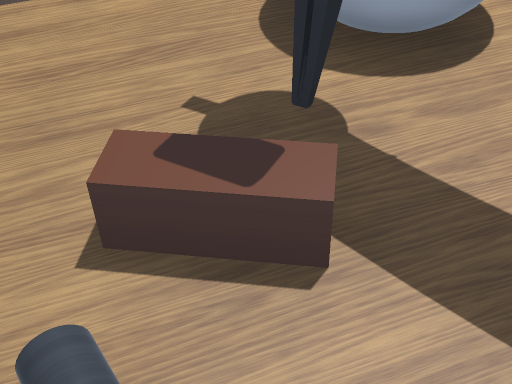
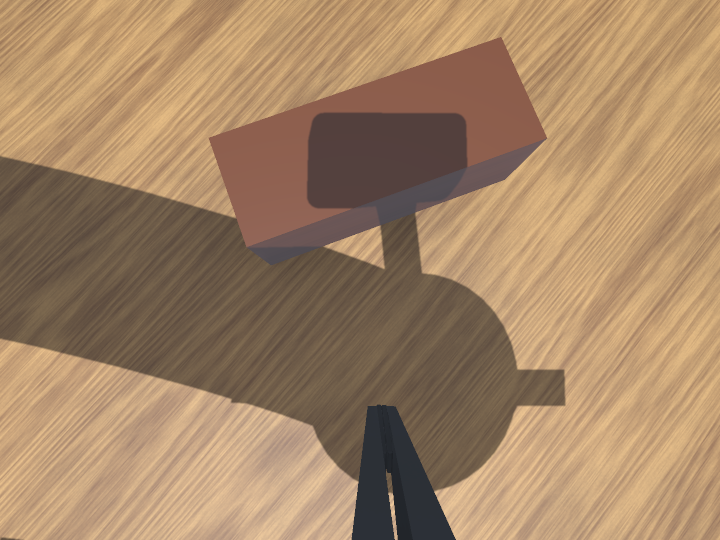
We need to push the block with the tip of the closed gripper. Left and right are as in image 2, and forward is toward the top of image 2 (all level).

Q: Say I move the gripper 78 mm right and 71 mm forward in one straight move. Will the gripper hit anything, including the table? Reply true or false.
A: false

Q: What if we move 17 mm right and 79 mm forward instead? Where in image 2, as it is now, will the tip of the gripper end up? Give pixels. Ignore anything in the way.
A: [423, 204]

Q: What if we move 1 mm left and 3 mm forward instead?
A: [377, 405]

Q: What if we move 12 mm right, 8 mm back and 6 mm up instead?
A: [415, 439]

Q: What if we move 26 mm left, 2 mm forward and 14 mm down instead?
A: [313, 401]

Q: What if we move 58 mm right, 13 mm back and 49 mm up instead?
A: [627, 504]

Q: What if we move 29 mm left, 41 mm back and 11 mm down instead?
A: [303, 520]
